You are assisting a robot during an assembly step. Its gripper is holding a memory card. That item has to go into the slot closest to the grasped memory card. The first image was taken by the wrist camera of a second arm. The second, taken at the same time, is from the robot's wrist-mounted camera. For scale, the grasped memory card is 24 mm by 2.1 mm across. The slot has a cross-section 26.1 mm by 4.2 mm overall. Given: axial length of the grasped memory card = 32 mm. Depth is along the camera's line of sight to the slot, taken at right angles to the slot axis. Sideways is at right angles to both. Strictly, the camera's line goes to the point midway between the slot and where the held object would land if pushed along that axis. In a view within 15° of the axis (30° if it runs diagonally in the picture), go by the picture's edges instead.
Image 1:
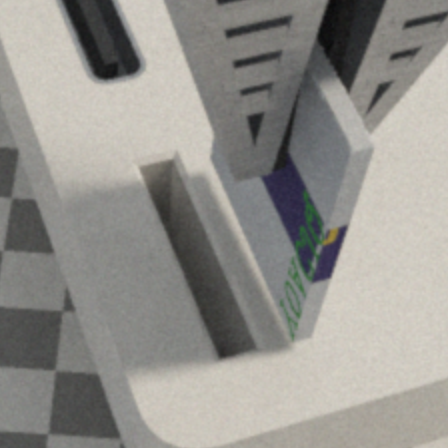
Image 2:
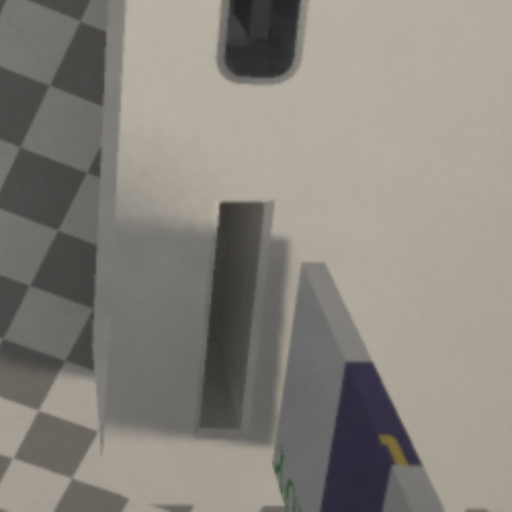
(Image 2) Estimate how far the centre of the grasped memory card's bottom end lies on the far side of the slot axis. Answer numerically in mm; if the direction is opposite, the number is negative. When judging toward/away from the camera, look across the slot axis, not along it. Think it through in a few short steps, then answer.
Image 2: leading end at (296, 366), slot at (232, 325)
Image 1: leading end at (258, 245), slot at (195, 250)
Let g be the gap along the axis, d the offset away from image 2's camera, and s the offset to the right in image 2
s ≈ 4.5 mm
In image 2 it looks 4.9 mm out along the axis: 0.66 g + 0.75 d - 0.03 s = 4.9
In image 1 it looks 1.2 mm out along the axis: 0.57 g - 0.57 d + 0.59 s = 1.2
Solving: g = 2.2 mm, d = 4.8 mm
Answer: 4.8
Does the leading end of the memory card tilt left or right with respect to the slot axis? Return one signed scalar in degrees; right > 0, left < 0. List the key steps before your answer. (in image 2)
Leading end at (296, 366)
10 mm back along its center line: (331, 459)
If it were straight, that would be at (331, 455)
The difference has a component of 1.4 px left
At about 12.13 px/mm, that's 1.4 / 12.13 = 0.1 mm
Its tail end leans asin(0.1 / 10) = 1° that way, so its leading end points right
Answer: 1
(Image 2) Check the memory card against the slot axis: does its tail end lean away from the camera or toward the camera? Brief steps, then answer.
Leading end at (296, 366)
10 mm back along its center line: (331, 459)
If it were straight, that would be at (331, 455)
The difference has a component of 3.6 px away from the camera
At about 9.4 px/mm, that's 3.6 / 9.4 = 0.4 mm
Its tail end leans asin(0.4 / 10) = 2° that way, so its leading end points toward the camera
Answer: away
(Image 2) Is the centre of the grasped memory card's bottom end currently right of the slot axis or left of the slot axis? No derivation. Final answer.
right
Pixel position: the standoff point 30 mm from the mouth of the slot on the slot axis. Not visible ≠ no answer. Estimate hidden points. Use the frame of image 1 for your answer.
(216, 53)
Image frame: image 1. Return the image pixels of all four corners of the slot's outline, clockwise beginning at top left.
(138, 163), (173, 154), (258, 345), (220, 356)
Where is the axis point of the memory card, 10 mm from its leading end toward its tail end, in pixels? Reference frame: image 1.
(270, 190)
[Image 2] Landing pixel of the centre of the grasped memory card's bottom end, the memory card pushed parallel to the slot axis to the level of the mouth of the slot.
(290, 350)
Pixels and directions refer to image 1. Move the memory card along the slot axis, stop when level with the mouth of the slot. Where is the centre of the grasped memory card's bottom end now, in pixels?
(256, 256)
